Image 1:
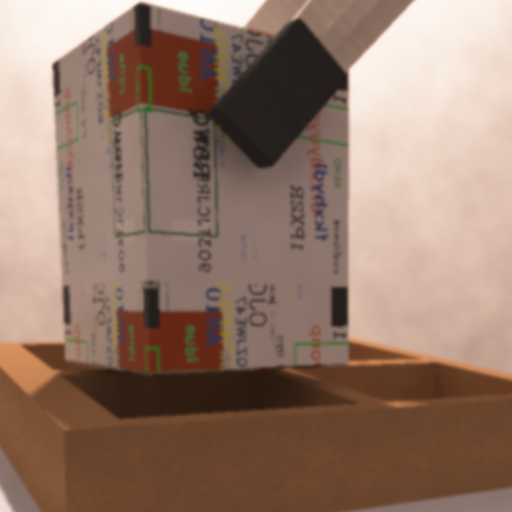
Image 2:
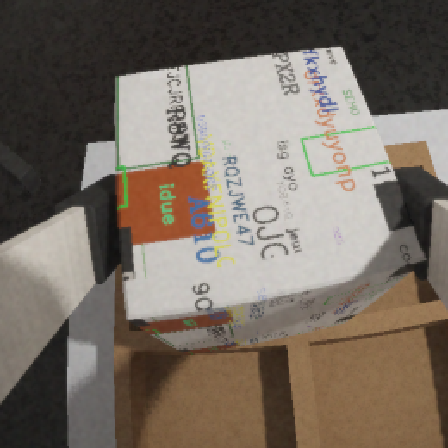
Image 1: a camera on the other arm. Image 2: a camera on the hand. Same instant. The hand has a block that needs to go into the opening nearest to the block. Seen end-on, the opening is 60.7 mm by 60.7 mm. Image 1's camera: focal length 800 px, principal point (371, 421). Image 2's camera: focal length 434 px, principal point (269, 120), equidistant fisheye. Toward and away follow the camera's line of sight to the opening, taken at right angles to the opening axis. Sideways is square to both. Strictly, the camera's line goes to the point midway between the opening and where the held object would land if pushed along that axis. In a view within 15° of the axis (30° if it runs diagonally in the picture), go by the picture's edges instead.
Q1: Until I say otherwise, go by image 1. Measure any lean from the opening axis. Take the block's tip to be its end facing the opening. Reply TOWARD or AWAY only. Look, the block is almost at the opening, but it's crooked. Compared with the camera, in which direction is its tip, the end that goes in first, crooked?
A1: TOWARD
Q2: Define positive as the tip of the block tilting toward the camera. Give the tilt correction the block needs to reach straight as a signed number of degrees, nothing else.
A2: -5
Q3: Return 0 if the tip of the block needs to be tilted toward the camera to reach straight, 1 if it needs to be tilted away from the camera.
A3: 1
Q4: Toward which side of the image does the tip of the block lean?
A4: Right
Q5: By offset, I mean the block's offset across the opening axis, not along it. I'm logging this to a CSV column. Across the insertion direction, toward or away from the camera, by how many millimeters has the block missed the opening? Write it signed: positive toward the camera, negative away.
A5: -20.9
